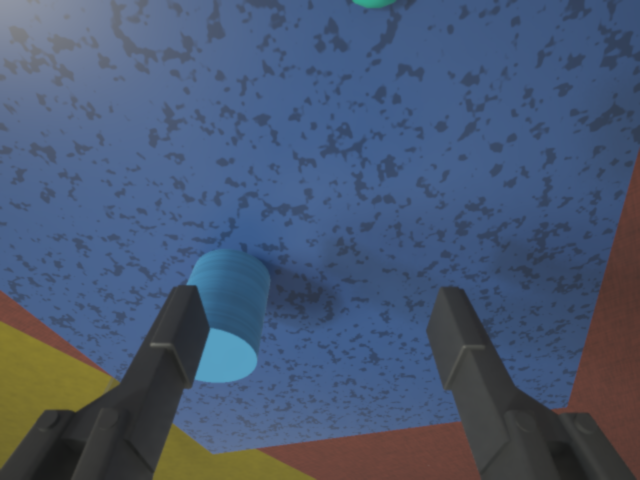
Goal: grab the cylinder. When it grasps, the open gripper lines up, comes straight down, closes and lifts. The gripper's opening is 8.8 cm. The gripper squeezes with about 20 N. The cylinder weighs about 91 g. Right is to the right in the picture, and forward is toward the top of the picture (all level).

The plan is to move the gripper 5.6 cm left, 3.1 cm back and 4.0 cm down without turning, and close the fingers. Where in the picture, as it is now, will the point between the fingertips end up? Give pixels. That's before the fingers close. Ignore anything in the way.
[215, 289]

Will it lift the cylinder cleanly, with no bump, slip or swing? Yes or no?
Yes

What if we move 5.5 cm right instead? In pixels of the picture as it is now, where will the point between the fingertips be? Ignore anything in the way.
[461, 309]

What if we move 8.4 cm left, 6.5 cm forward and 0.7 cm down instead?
[24, 138]

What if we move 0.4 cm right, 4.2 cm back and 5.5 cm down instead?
[325, 284]

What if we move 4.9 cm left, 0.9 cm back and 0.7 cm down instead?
[201, 309]

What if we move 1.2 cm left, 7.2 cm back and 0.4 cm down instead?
[296, 393]

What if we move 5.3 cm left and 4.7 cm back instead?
[207, 374]

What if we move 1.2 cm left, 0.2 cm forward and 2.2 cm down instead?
[290, 268]
